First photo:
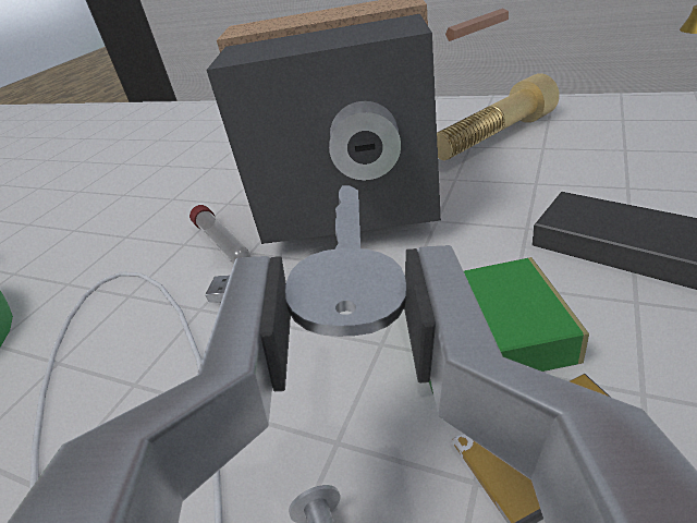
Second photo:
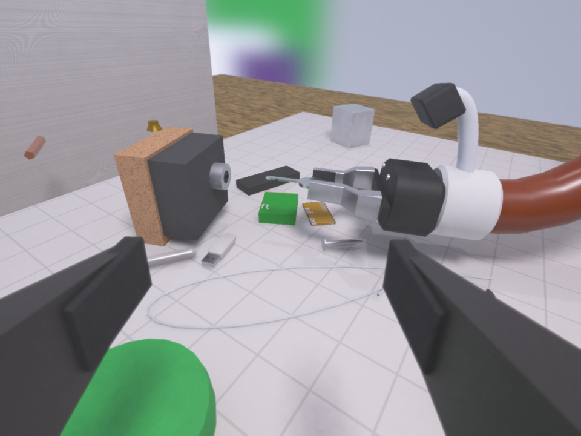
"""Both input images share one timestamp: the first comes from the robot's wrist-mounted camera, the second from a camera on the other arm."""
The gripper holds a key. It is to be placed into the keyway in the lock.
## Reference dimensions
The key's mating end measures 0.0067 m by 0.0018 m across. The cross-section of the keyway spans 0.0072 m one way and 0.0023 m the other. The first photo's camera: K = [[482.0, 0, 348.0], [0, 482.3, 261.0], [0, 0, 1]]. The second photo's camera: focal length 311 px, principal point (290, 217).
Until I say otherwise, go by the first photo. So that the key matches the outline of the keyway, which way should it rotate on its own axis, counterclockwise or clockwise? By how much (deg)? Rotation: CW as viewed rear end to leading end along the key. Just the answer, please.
counterclockwise, 6 degrees
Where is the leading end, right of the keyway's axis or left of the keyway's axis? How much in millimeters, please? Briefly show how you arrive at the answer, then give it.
Leading end at (346, 188), keyway at (365, 147)
Gap along the axis ≈ 41.5 mm
Pushed straight in, it lands at (346, 131)
Its miss has a component of 18.4 px left
Scale that way ≈ 2.85 px/mm
Offset = 18.4 / 2.85 = 6.5 mm
Final answer: left, 6.5 mm
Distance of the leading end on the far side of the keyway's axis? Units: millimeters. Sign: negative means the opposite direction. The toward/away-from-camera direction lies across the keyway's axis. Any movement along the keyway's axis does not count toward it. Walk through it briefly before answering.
The first photo: leading end at (346, 188), keyway at (365, 147)
The second photo: leading end at (266, 177), keyway at (226, 177)
Let g be the gap along the axis, d the offset away from the first photo's camera, and s the offset to the right in the first photo
s ≈ -6.4 mm
In the first photo it looks 10.6 mm out along the axis: 0.4 g + 0.91 d + 0.04 s = 10.6
In the second photo it looks 35.7 mm out along the axis: 0.93 g + 0.13 d + 0.34 s = 35.7
Solving: g = 41.6 mm, d = -6.4 mm
Final answer: -6.4
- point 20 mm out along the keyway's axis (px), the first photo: (367, 173)
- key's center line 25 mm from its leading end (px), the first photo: (346, 239)
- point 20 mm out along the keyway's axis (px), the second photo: (246, 179)
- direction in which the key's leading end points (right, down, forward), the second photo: [-0.98, -0.13, 0.15]
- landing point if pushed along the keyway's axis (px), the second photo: (223, 172)
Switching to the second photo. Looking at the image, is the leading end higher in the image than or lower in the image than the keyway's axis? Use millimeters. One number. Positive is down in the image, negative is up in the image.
-3.8
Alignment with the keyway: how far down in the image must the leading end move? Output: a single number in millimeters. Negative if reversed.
3.8
